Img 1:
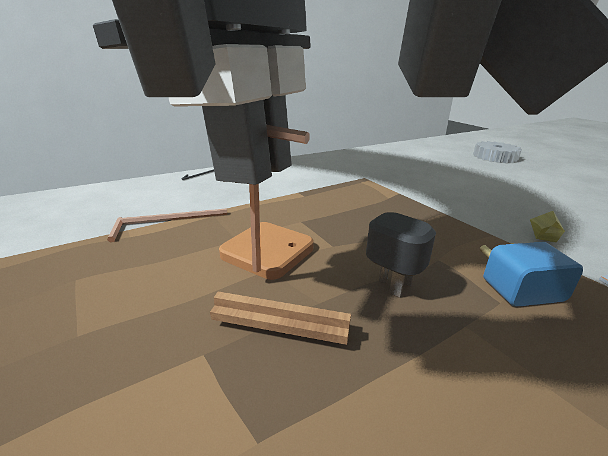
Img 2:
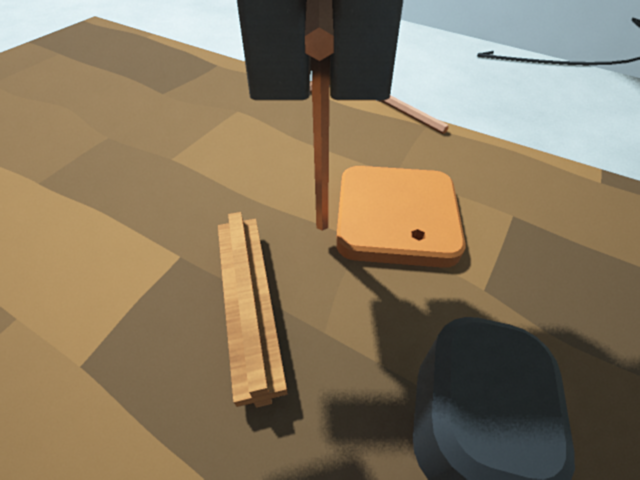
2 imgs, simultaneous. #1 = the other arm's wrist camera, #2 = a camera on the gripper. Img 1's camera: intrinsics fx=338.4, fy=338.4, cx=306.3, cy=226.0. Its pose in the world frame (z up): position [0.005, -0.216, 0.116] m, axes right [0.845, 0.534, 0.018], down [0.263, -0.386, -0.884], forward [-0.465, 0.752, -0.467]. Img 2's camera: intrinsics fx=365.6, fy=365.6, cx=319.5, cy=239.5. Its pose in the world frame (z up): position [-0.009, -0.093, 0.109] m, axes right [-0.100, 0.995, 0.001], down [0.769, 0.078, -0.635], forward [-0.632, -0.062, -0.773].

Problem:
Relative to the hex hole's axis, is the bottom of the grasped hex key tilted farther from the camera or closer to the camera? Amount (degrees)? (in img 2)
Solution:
farther, 2°

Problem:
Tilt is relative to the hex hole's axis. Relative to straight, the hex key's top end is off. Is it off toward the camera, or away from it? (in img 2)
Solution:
toward

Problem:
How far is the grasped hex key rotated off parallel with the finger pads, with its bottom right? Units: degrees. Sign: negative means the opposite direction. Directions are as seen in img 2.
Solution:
1

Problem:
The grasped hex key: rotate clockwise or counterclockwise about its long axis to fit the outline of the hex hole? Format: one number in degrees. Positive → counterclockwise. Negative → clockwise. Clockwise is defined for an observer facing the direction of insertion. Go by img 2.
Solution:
-6
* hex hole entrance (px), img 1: (292, 244)
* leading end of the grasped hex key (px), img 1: (256, 270)
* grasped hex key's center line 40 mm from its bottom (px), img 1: (254, 203)
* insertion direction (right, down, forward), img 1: [-0.02, 0.88, 0.47]
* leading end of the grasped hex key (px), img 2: (322, 225)
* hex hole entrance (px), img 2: (418, 234)
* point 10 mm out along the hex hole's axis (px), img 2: (424, 215)
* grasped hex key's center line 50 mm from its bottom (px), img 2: (320, 101)
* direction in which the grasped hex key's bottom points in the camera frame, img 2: [0.01, 0.61, 0.80]
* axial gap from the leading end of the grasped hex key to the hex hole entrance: 1 mm
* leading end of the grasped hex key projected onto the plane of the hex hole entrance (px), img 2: (322, 228)
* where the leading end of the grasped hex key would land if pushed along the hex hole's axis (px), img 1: (257, 272)
